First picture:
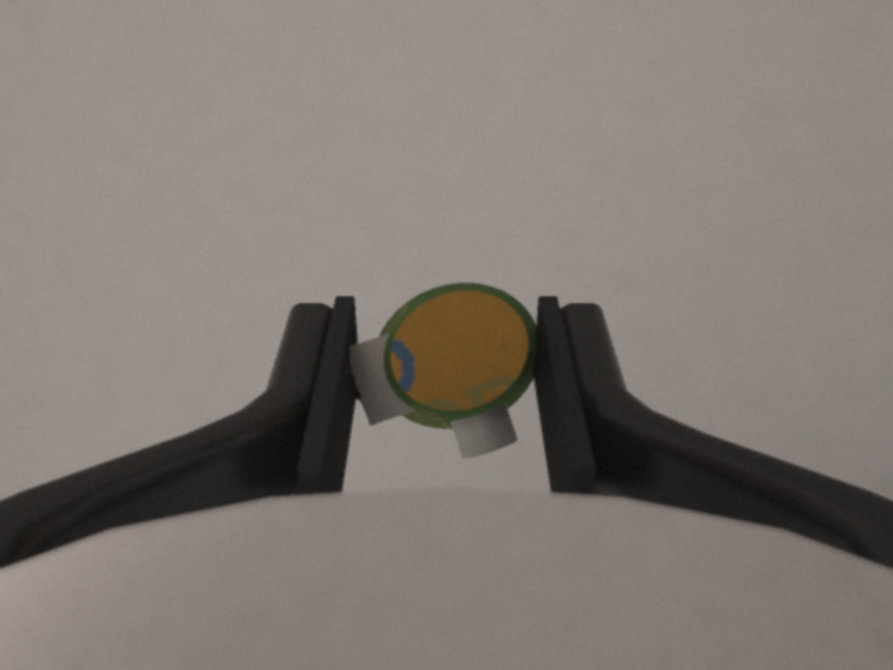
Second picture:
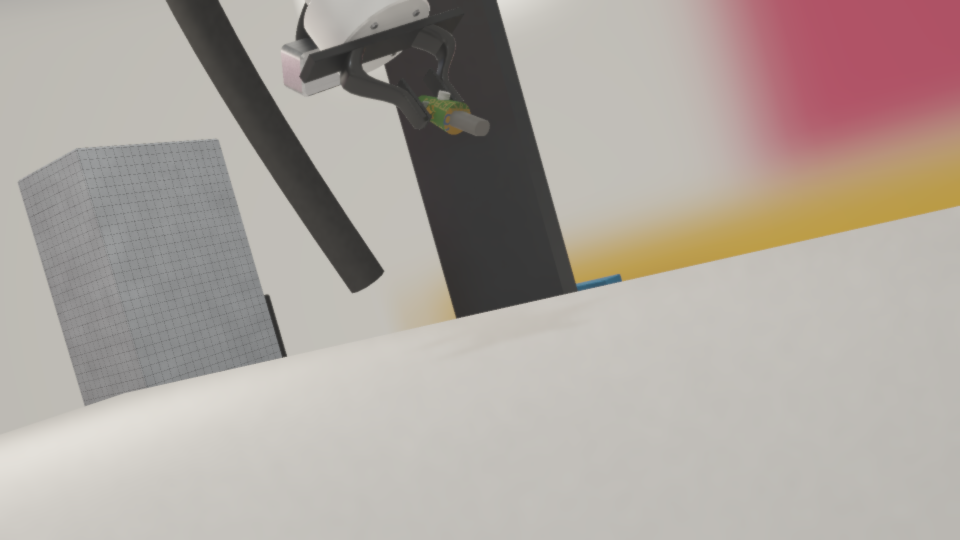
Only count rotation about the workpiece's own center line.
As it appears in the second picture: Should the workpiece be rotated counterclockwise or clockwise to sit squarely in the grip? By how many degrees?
counterclockwise, 19°
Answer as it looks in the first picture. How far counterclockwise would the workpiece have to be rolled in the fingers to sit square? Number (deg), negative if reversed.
-19
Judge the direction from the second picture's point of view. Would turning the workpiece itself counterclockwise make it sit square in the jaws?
yes
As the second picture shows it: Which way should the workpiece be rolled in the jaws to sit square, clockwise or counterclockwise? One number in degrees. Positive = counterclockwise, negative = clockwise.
+19
